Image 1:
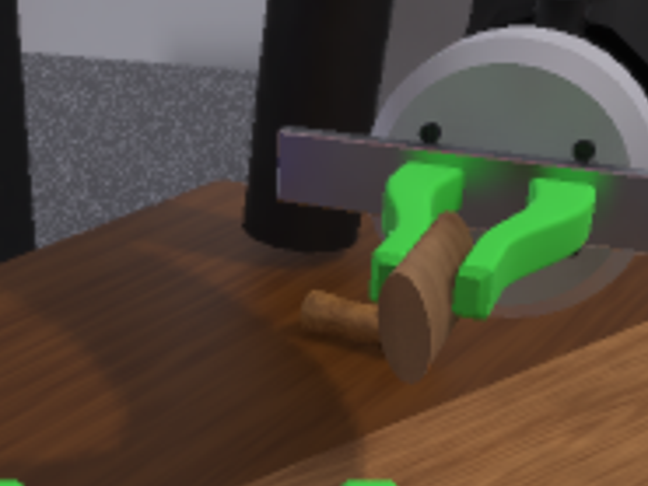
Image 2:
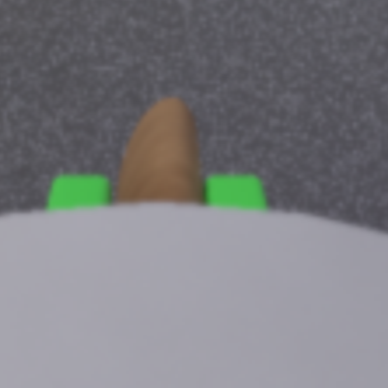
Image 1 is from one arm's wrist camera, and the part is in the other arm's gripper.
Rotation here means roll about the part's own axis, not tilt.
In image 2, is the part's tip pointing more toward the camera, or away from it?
away
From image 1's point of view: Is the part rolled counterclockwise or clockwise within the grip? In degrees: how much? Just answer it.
12° counterclockwise
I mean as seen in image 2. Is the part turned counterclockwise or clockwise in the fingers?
clockwise
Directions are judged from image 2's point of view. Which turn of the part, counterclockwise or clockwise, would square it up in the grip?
counterclockwise
